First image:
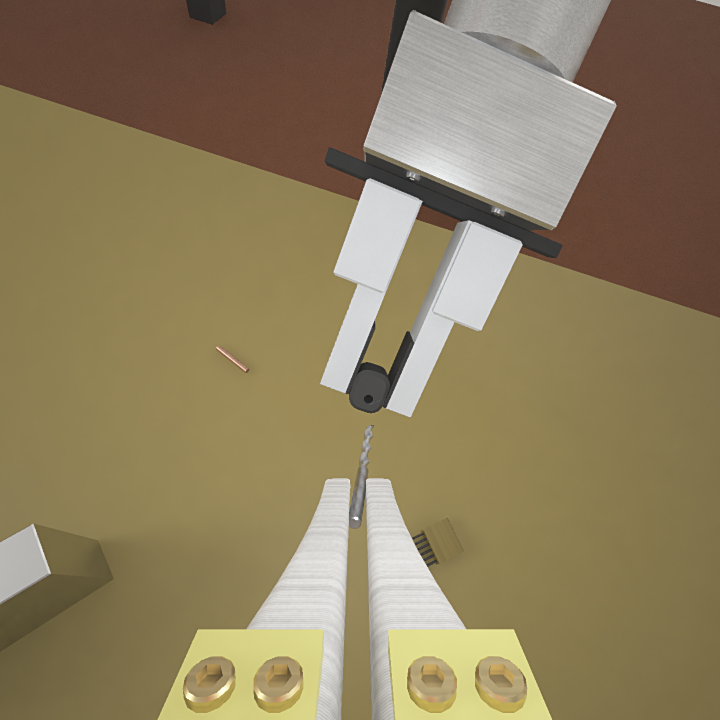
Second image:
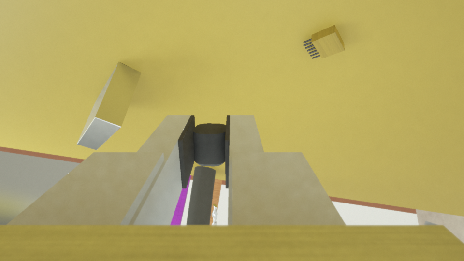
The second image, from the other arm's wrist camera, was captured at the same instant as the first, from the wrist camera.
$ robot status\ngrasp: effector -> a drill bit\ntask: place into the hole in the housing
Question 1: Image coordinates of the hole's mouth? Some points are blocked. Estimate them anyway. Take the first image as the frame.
x=368, y=399
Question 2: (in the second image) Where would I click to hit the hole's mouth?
x=213, y=157
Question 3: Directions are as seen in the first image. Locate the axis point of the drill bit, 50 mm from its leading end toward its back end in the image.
x=356, y=512
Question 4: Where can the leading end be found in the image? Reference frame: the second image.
x=215, y=205
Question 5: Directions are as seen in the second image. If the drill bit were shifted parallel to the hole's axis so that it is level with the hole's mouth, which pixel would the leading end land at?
x=214, y=156
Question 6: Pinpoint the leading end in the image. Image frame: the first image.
x=370, y=427
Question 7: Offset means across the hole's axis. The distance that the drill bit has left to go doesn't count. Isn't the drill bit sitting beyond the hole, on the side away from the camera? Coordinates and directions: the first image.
Yes
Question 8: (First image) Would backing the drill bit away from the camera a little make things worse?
Yes
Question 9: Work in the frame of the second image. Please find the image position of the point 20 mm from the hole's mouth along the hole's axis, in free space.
x=213, y=191
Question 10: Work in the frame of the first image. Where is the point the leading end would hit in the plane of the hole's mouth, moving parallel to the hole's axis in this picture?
x=368, y=402
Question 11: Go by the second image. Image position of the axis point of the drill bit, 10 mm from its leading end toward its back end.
x=214, y=219
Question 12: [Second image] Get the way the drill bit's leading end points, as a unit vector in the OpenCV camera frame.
[0.07, -0.92, -0.38]
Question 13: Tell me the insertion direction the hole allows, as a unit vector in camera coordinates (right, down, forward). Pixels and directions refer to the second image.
[0.00, -0.96, -0.29]
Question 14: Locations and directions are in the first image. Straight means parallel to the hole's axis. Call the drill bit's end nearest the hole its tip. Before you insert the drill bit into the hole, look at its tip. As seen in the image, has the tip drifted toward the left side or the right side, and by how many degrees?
The right side, 6 degrees
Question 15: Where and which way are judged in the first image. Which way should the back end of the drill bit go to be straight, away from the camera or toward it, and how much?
Toward the camera, 4 degrees.
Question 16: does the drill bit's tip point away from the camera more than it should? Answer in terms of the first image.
no
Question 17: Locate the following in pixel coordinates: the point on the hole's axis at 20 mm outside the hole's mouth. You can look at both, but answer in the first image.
x=369, y=415
